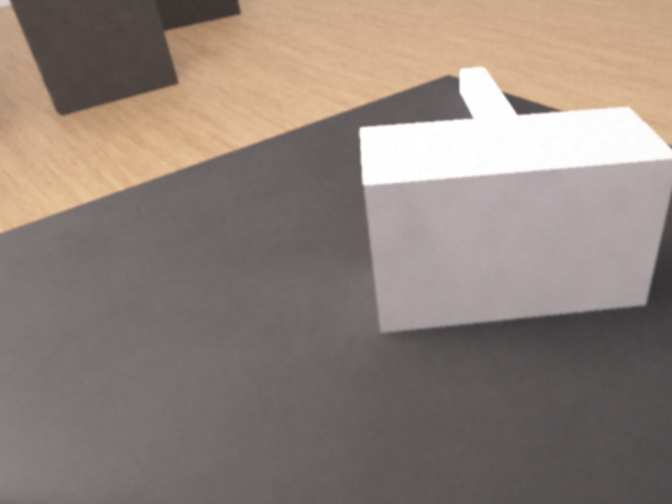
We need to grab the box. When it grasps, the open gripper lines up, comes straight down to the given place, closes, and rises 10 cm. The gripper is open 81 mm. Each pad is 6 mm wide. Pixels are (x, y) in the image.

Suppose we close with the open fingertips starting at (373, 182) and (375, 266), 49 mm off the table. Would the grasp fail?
No.
